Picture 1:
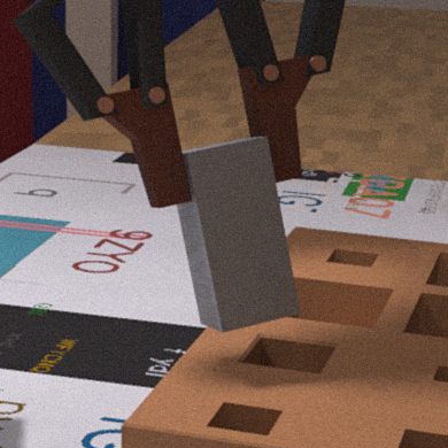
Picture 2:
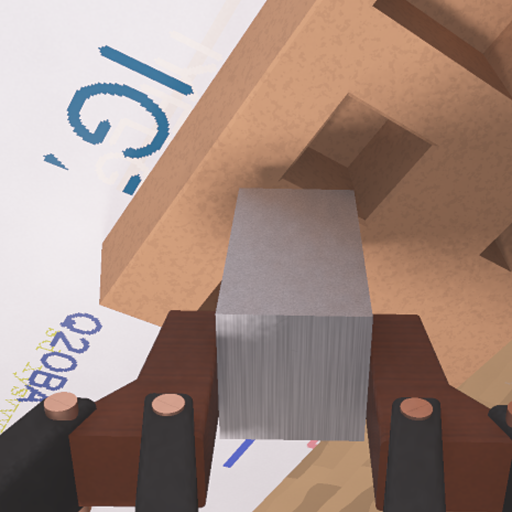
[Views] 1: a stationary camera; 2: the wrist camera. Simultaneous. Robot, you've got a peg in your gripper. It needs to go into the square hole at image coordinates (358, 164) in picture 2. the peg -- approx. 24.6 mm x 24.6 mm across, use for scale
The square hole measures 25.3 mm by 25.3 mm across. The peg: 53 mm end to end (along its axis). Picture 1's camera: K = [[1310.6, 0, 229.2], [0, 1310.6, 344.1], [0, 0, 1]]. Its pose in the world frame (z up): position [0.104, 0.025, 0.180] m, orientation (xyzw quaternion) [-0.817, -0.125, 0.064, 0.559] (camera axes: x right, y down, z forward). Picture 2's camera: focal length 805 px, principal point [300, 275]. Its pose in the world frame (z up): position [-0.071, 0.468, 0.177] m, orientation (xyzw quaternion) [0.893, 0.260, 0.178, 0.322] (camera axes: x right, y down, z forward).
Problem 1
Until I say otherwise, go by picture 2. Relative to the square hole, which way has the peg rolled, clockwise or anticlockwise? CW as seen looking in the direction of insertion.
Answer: Anticlockwise

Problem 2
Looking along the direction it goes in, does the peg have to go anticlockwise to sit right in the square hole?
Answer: No

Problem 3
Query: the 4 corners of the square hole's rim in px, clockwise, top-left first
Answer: [349, 97], [433, 147], [366, 222], [283, 181]

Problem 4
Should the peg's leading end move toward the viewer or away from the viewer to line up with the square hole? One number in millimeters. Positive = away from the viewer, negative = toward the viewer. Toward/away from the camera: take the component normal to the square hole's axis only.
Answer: -3

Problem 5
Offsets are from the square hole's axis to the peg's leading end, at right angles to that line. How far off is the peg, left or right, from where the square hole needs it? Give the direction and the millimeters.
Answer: 19 mm left

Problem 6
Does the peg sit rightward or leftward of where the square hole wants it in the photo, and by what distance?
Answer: Leftward, 19 mm

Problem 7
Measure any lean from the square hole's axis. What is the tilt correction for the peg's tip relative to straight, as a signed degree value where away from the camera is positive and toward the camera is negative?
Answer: -16°

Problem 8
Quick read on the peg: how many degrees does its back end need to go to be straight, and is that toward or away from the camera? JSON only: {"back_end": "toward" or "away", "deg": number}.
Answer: {"back_end": "away", "deg": 16}

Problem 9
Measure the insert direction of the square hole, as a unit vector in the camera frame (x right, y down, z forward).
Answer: [-0.15, -0.67, 0.73]

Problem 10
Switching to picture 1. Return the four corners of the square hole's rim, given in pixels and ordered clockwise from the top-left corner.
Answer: [260, 334], [336, 344], [319, 372], [240, 361]

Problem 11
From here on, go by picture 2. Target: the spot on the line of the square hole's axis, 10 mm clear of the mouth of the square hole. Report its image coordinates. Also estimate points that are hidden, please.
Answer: [367, 189]

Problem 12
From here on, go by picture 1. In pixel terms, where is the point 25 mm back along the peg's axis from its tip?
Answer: [233, 238]

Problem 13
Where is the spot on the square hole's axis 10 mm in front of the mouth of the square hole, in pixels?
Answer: [290, 323]

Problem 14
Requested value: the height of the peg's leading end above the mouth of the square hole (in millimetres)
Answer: 16 mm

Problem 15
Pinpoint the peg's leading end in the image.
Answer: [249, 318]

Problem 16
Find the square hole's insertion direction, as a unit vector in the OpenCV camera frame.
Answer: [-0.03, 0.93, 0.37]

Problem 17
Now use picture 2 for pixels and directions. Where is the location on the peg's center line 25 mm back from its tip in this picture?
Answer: [294, 296]

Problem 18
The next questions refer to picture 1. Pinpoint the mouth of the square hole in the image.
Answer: [289, 352]

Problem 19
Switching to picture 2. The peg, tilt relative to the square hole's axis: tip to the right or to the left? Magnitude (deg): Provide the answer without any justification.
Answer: Right, 5°

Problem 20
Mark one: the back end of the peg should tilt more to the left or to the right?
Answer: right

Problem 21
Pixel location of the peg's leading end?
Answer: [295, 241]

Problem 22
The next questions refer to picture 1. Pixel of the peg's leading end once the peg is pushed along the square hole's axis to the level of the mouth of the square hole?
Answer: [247, 367]

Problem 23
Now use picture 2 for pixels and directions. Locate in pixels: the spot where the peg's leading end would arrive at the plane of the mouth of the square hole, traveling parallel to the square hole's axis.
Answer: [285, 198]

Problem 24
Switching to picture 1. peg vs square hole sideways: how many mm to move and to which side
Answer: 13 mm, right

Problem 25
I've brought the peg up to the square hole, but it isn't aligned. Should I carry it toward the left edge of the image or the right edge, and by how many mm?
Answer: The right edge, 13 mm
